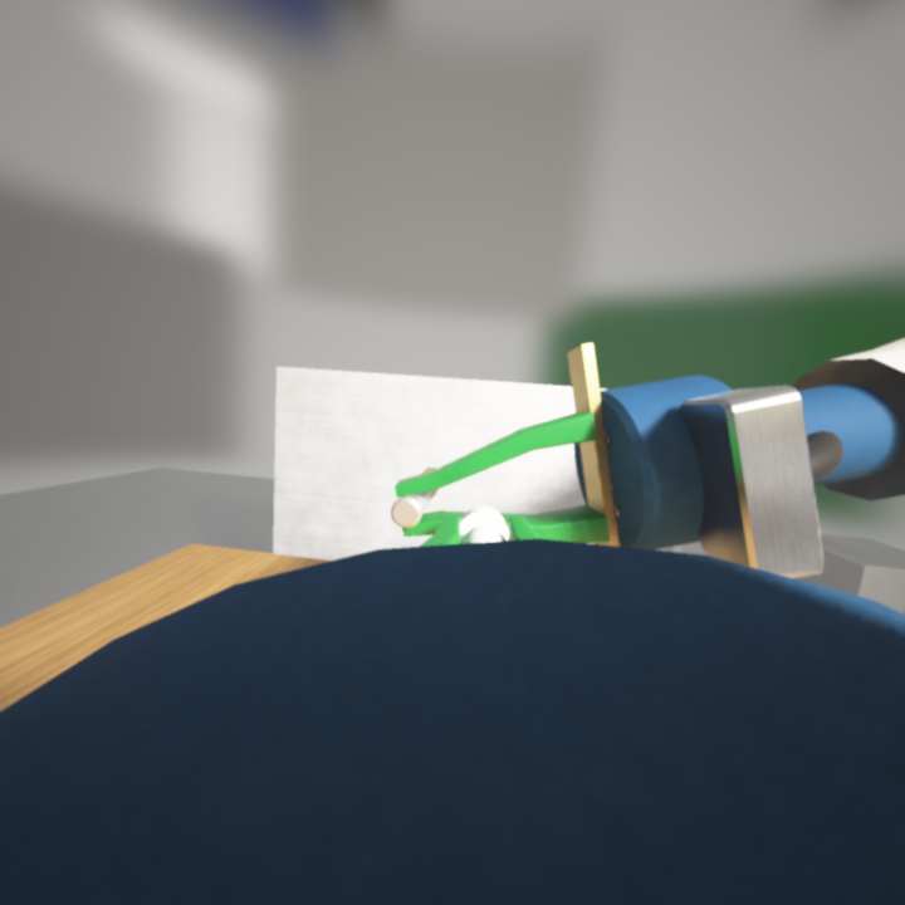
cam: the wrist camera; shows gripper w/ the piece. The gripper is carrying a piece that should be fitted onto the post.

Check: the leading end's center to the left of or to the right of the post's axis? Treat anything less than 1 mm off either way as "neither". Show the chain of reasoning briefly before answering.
Leading end at (482, 530), post at (405, 513)
Gap along the axis ≈ 11.2 mm
Pushed straight on, it lands at (481, 523)
Its miss has a component of 75.3 px to the right
Scale that way ≈ 2.2 px/mm
Offset = 75.3 / 2.2 = 34.2 mm
Final answer: Right
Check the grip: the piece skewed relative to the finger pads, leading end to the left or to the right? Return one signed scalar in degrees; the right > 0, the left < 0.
0
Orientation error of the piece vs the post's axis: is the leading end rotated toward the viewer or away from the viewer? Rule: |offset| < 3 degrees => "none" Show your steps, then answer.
If it were straight, the piece would be seen about 17° from end-on
It's seen about 12° from end-on
Its rear end leans 17 - 12 = 5° toward the viewer, so its leading end points away from the viewer
Final answer: Away
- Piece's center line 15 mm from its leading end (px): (482, 538)
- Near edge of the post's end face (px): (409, 501)
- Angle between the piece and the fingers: 7 degrees
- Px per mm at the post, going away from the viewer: 2.1
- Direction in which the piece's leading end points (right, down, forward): [0.06, 0.00, 1.00]
